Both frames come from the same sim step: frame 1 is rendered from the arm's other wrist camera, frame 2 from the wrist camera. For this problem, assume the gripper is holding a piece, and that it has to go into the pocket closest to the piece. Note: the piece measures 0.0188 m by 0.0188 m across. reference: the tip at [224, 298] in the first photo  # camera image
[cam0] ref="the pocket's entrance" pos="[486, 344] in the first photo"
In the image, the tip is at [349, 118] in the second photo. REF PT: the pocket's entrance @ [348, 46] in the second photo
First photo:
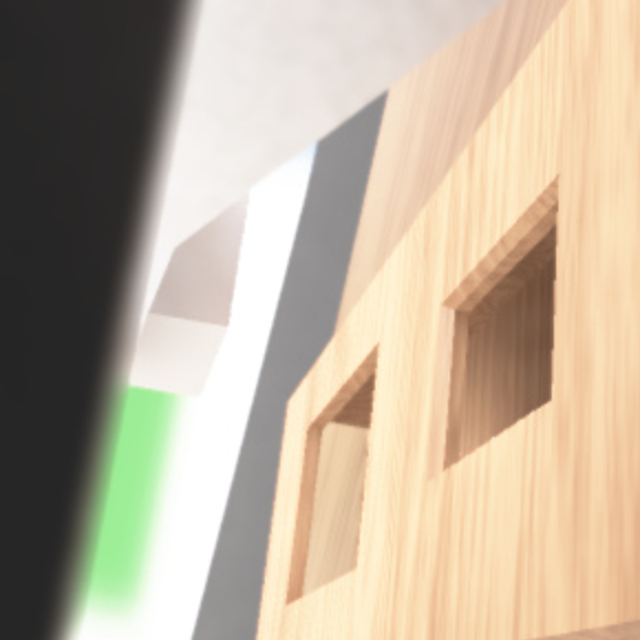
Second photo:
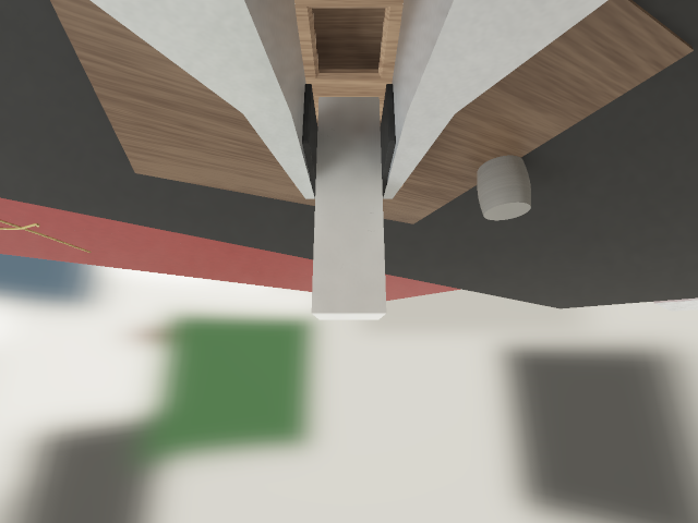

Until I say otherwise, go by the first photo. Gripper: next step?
It's lined up and straight, so guide it straight in.
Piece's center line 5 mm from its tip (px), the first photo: [184, 291]
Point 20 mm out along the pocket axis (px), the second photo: [348, 90]
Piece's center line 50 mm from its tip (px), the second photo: [349, 258]
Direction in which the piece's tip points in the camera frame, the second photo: [0.00, -0.96, 0.27]
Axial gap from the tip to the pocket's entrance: 32.2 mm
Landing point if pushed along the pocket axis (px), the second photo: [349, 46]
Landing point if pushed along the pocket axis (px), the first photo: [486, 344]
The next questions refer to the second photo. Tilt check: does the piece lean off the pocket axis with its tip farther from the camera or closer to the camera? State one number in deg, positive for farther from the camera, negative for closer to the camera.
0
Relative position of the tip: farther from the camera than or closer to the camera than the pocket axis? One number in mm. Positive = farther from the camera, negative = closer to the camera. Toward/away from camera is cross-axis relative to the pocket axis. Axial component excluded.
-0.1
